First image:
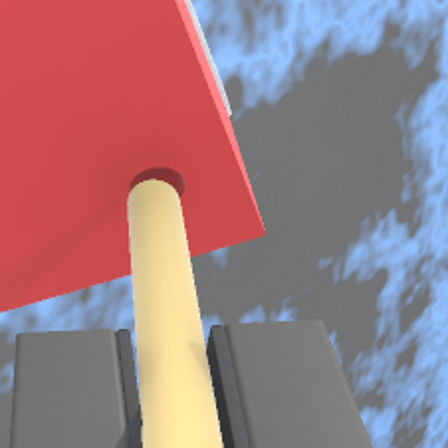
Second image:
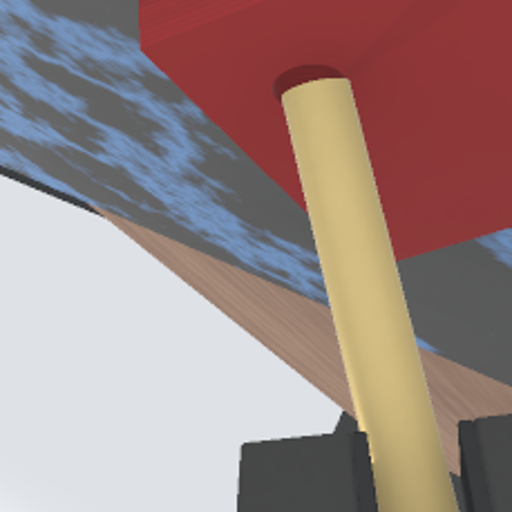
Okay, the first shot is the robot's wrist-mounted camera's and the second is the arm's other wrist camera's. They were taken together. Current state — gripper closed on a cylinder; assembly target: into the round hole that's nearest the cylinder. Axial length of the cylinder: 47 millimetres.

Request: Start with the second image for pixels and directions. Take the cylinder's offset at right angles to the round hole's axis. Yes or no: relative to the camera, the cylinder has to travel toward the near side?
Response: No
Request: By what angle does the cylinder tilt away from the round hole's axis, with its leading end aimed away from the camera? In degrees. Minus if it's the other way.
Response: -21
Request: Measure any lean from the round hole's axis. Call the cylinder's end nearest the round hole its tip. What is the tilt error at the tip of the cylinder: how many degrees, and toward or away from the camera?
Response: 21° toward the camera
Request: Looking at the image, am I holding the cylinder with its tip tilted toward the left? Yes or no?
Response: Yes
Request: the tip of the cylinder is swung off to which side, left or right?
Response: left
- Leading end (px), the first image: (153, 204)
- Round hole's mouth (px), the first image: (157, 188)
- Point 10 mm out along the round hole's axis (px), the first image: (174, 267)
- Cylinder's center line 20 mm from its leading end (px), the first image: (166, 311)
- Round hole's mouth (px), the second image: (309, 86)
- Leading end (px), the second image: (315, 89)
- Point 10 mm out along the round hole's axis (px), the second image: (323, 203)
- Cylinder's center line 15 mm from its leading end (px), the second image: (365, 294)
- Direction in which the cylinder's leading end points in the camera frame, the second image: [-0.21, -0.92, 0.33]
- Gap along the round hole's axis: 1 mm
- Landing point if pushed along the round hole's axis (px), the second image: (314, 77)
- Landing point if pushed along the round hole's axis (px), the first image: (152, 196)
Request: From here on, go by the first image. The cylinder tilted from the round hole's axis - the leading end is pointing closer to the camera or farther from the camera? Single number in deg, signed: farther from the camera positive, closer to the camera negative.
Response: 21
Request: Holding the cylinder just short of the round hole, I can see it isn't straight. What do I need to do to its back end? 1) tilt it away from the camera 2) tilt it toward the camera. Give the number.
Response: 1
